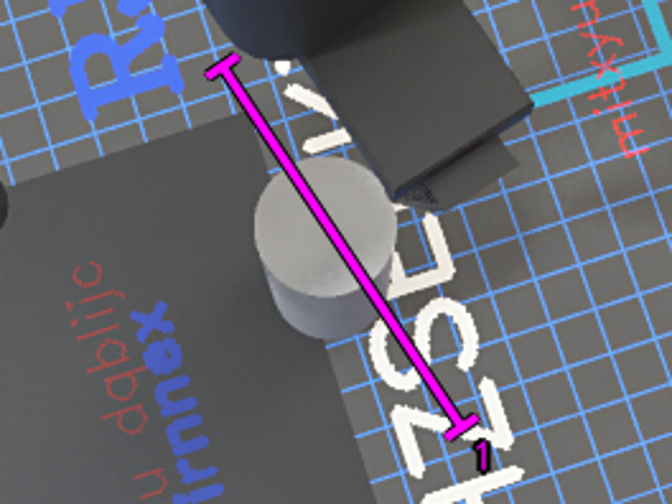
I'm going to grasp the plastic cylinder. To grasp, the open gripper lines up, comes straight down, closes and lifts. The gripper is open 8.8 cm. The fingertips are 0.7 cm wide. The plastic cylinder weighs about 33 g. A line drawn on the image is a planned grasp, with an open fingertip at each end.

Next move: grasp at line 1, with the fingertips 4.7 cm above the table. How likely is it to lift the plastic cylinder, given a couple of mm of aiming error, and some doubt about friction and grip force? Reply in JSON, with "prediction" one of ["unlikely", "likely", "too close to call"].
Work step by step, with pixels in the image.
Open fingertips: (222, 66) and (461, 427)
Way in: clear.
The fingers overlap it by 1.6 cm from their tips.
Width at the pads: 2.6 cm
Once gripped, the pads press on it head-on.
Weight: about 33 g
Center of mass: (328, 256), 0.2 cm horizontally from the middle of where it's gripped
The pads can hold that.
Answer: {"prediction": "likely"}
